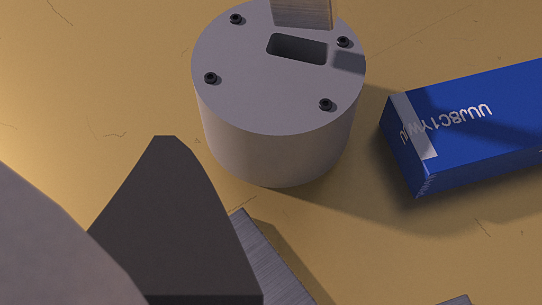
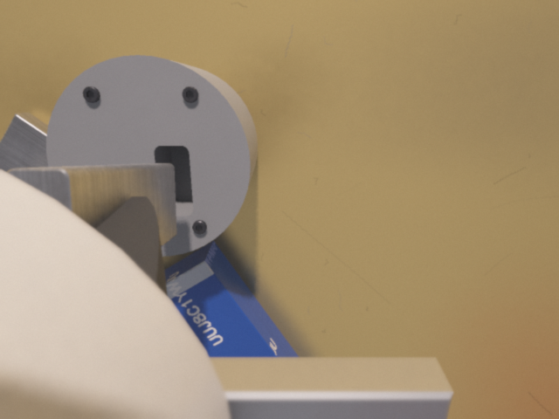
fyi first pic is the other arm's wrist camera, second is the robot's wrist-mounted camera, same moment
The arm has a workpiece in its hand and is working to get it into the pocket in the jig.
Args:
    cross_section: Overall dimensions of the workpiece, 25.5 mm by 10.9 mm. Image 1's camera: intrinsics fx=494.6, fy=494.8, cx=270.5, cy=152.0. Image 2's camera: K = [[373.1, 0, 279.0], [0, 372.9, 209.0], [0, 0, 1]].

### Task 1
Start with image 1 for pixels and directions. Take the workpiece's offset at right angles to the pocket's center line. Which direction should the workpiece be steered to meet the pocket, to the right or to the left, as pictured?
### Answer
It should be steered to the left.

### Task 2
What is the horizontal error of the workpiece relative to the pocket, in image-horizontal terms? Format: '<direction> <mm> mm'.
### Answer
right 2.1 mm

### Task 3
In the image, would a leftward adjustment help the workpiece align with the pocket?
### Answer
Yes

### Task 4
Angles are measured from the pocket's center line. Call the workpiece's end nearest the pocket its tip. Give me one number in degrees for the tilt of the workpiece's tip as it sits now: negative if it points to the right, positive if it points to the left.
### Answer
-10°
